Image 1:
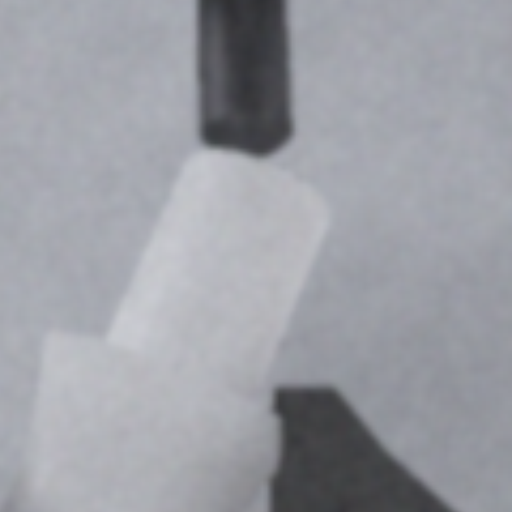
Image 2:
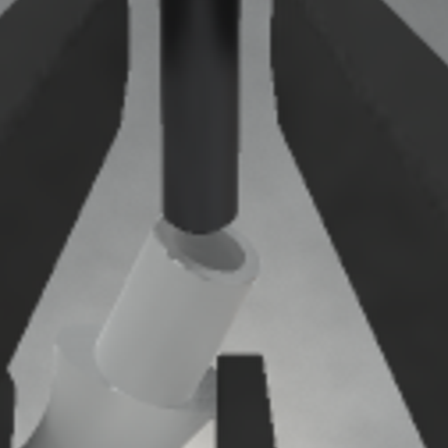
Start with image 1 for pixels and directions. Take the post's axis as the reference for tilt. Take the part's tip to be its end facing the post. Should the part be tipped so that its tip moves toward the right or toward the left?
Its tip should move toward the left.
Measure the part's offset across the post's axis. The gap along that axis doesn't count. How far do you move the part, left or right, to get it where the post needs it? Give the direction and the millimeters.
1.0 mm left
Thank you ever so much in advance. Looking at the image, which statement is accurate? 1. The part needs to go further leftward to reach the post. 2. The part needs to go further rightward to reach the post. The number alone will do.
1
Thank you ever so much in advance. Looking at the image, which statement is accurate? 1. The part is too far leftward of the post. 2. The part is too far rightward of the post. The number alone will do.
2
